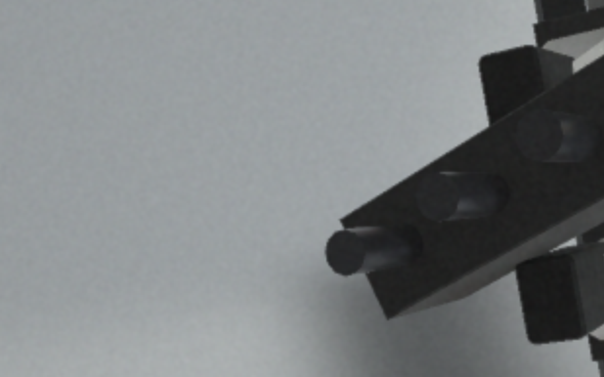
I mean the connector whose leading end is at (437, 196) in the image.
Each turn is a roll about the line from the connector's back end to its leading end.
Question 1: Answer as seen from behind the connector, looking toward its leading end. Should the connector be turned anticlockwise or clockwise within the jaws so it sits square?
Anticlockwise
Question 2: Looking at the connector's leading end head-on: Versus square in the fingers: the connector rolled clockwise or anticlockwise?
Anticlockwise
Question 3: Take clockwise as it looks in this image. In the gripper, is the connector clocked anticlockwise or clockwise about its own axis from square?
Anticlockwise
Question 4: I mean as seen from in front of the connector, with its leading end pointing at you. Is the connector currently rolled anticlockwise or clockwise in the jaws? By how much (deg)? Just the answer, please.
Anticlockwise, 19°
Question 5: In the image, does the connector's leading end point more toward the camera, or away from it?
Toward
